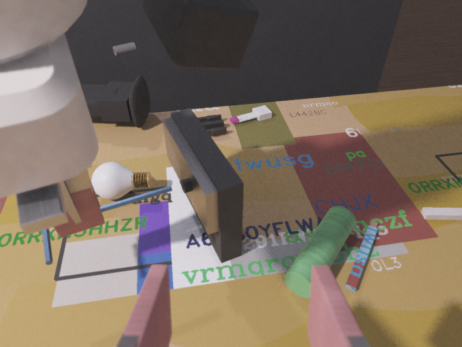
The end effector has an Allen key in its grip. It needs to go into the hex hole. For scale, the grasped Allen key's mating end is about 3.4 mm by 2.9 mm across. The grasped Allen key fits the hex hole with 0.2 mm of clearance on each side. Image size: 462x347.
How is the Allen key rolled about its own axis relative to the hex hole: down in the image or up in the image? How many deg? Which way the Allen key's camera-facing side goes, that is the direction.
Hard to tell from this view: somewhere between 68.0° up and 12.0° down. A closer look or another angle would help.
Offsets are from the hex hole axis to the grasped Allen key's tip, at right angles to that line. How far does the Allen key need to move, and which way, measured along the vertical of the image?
1 mm toward the bottom
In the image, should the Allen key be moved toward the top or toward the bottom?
Bottom
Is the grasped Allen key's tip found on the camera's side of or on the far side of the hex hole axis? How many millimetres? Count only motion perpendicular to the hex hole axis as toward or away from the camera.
Can't tell exactly from this view: somewhere between 4 mm to the camera's side and 10 mm to the far side. I'd look again from closer, or from another side.
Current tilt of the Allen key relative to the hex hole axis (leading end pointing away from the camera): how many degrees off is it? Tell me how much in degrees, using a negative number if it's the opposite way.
0.0
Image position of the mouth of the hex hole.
(182, 186)
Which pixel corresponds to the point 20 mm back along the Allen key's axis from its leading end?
(137, 198)
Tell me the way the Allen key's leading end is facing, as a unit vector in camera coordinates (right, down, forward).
[0.91, -0.28, 0.31]
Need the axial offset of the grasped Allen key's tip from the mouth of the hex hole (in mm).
7
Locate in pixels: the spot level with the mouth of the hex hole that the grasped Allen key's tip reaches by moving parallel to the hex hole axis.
(182, 185)
